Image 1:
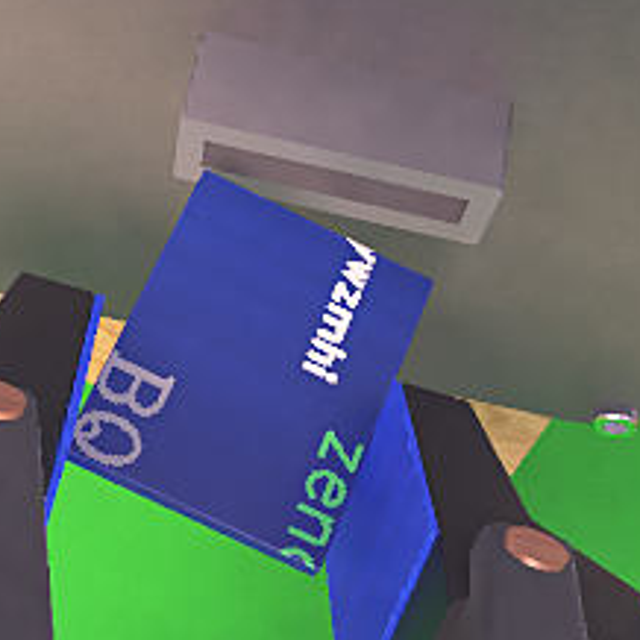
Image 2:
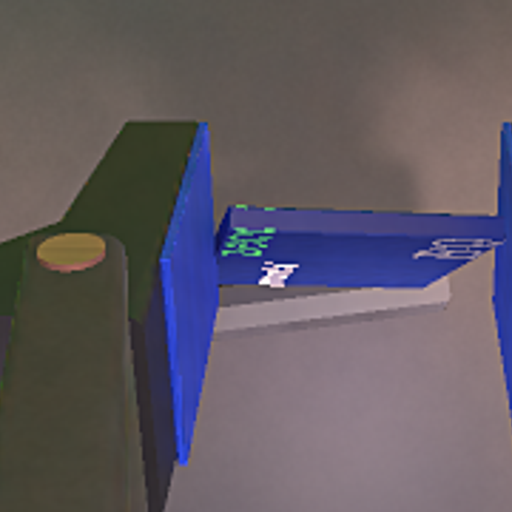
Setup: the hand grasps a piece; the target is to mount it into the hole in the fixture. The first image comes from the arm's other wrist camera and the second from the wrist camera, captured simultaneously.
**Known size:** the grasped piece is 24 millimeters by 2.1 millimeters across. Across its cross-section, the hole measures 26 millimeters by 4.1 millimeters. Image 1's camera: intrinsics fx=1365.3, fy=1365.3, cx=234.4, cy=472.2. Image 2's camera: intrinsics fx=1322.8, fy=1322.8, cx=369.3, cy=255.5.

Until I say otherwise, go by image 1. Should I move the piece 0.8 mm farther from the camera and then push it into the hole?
No. Swing the piece's back end 11 degrees right, pivoting on its leading end. Roll it 8 degrees counterclockwise, as seen from its back end. Then make that move, and slide it straight in.
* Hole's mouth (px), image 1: (333,183)
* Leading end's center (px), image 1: (317,230)
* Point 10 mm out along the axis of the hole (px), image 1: (317,268)
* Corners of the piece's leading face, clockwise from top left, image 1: (205,167), (434,280), (426,290), (200,180)
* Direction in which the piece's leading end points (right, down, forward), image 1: [0.36, -0.83, 0.43]
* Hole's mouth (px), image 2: (308,278)
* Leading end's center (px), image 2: (313,276)
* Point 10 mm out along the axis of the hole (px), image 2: (304,265)
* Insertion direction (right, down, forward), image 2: [-0.01, 0.14, 0.99]
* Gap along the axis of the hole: 6.3 mm
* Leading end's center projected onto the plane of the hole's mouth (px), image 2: (315,284)
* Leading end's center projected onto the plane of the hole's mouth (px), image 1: (327,177)

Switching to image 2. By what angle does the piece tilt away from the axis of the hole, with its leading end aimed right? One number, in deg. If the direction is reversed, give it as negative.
-11

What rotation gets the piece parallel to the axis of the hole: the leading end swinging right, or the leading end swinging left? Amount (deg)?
11 degrees right

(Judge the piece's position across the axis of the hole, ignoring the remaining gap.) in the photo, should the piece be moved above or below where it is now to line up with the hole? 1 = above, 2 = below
1

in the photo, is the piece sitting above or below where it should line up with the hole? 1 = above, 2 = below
2
